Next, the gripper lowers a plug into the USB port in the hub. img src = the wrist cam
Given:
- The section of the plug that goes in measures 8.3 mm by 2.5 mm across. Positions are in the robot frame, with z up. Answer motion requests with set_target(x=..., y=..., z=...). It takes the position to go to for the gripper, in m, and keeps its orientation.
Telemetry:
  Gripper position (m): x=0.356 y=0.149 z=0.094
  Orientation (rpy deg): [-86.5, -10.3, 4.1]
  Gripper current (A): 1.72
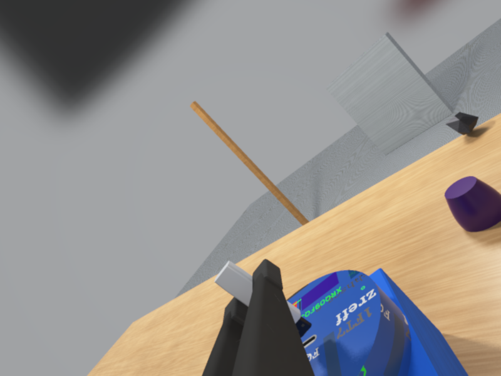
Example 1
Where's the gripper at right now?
x=0.356 y=0.149 z=0.094

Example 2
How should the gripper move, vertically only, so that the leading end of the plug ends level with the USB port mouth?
set_target(x=0.356, y=0.149, z=0.087)
